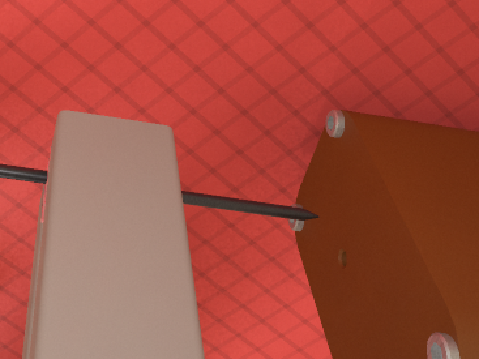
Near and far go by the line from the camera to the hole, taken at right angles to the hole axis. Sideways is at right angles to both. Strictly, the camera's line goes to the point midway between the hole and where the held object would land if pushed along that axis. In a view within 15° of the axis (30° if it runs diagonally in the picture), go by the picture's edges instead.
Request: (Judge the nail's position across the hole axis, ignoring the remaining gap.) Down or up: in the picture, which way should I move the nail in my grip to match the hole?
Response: down
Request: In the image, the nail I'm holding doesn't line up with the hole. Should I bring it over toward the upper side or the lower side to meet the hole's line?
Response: lower
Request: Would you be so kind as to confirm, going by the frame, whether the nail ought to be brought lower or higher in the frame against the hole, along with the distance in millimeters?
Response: Lower, 7.5 mm
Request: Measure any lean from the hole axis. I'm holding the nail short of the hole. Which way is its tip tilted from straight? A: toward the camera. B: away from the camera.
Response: B
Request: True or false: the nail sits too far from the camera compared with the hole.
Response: False
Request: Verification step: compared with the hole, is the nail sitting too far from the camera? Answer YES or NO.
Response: NO
